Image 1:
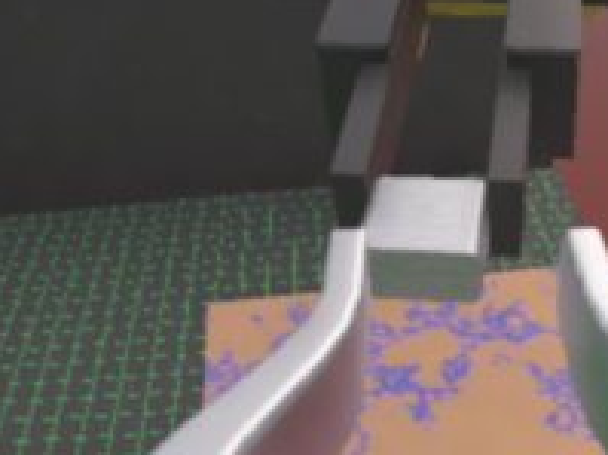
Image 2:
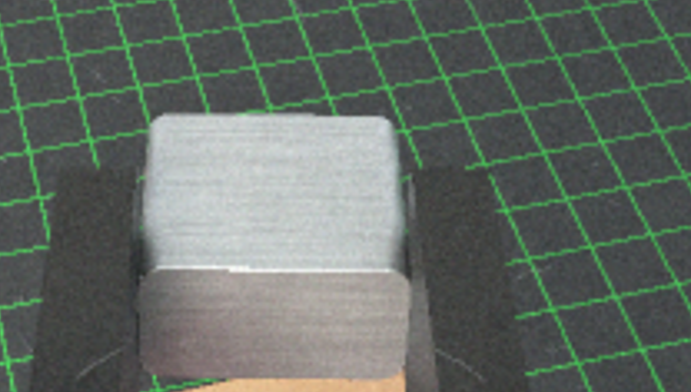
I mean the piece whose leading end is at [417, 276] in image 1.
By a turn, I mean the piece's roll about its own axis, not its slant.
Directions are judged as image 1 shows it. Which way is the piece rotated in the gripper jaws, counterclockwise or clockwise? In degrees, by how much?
1 degree counterclockwise
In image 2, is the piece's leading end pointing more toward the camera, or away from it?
Away
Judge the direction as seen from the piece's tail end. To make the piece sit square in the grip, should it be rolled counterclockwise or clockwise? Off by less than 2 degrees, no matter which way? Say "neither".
neither
